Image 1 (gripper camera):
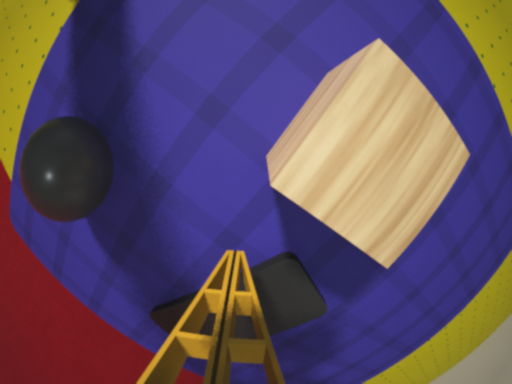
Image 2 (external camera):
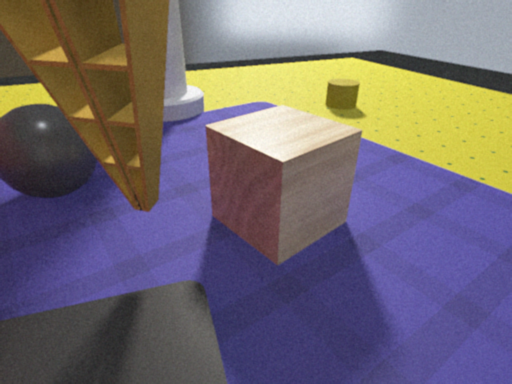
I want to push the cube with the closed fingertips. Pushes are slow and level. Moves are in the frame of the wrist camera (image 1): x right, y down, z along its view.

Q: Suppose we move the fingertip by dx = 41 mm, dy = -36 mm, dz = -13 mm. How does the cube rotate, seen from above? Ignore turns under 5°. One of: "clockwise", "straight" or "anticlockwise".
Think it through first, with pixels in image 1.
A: The push goes from [235, 257] to [329, 180].
In image 1, it goes mostly right.
The center of mass is at [359, 152]. Projected to the push's height, it's at [363, 153].
The push's line passes through the center of mass.
Pushing right, through the center of mass, slides it with almost no turn.
Answer: straight
